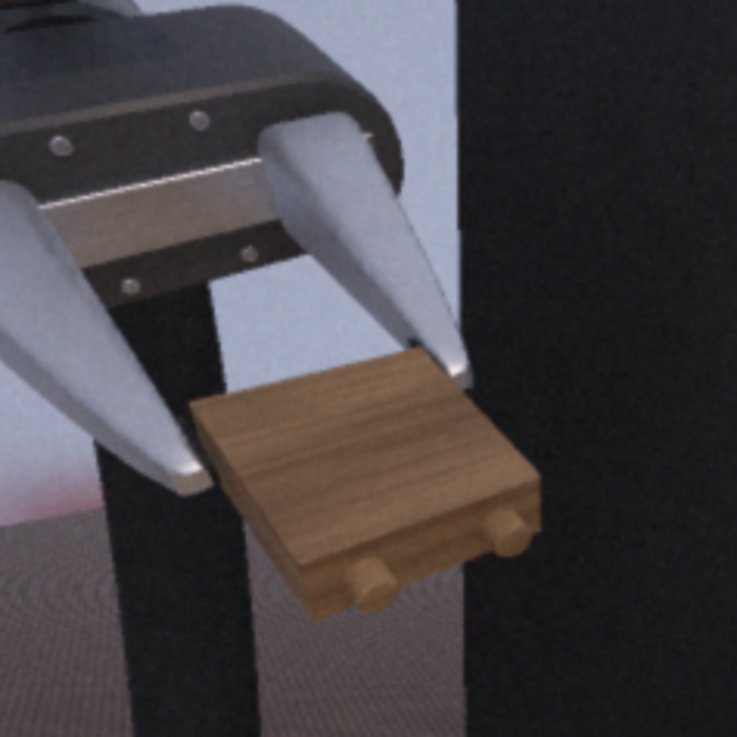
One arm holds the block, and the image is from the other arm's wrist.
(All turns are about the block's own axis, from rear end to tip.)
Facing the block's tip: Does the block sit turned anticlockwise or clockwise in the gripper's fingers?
clockwise
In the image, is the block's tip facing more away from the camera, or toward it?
toward
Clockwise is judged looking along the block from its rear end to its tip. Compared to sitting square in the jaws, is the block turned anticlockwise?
yes
